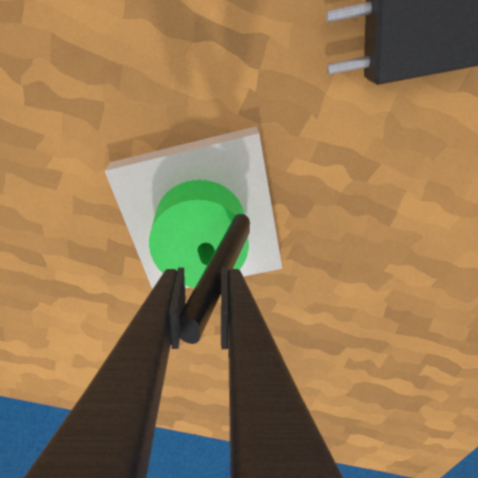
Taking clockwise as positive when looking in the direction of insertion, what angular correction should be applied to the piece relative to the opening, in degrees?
-13°
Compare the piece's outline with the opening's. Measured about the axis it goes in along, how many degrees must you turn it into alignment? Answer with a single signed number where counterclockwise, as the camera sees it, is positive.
+13 degrees
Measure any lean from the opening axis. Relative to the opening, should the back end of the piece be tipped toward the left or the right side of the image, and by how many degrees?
Toward the right side, 18 degrees
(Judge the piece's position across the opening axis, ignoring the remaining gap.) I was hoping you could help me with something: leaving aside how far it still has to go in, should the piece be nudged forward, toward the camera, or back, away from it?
back
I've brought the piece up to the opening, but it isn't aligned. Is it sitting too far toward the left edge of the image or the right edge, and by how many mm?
The right edge, 16.4 mm
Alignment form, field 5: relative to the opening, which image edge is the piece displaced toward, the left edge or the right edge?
Right edge
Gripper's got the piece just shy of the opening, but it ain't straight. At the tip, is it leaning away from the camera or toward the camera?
Toward
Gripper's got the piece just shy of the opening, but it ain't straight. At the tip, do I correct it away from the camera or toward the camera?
Away
